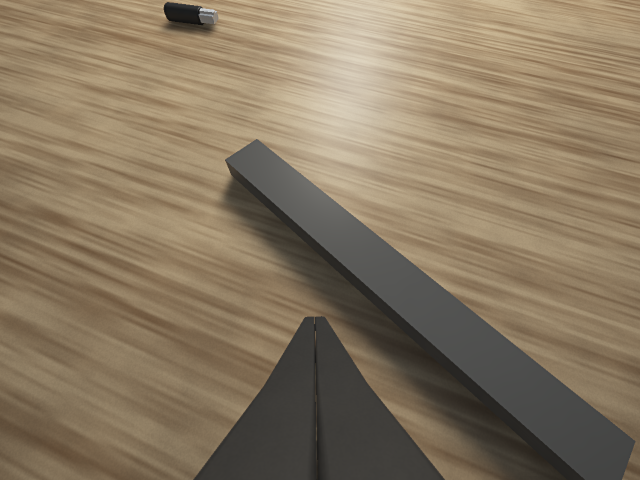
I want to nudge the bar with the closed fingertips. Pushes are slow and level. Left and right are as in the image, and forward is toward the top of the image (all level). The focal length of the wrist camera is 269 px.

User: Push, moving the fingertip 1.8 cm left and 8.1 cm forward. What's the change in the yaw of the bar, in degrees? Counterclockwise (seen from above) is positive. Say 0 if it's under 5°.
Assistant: -8

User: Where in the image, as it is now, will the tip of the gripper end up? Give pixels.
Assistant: [288, 192]

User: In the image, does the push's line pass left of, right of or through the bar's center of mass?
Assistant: Left of it

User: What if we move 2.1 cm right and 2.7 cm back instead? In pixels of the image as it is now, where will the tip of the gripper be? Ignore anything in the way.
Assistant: [359, 379]

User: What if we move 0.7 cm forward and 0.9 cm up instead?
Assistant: [314, 302]
